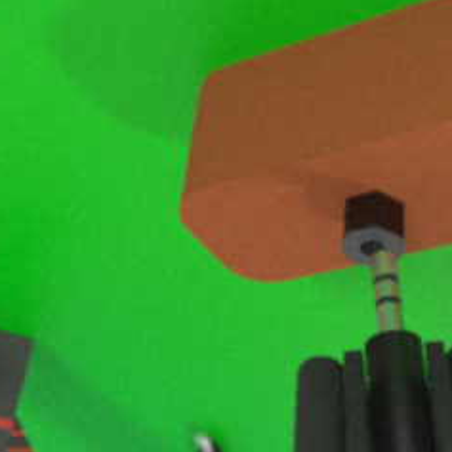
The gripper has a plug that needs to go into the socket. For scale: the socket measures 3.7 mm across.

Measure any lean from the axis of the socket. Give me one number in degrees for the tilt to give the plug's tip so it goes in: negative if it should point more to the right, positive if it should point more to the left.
-6.4°
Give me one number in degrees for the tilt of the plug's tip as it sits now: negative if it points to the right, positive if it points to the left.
+6.4°
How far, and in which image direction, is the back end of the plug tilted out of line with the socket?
6.4° to the right
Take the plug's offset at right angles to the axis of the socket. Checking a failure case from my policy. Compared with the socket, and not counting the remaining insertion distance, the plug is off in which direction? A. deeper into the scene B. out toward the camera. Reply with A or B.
B
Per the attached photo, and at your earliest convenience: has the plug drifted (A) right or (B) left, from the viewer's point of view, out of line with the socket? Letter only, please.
A
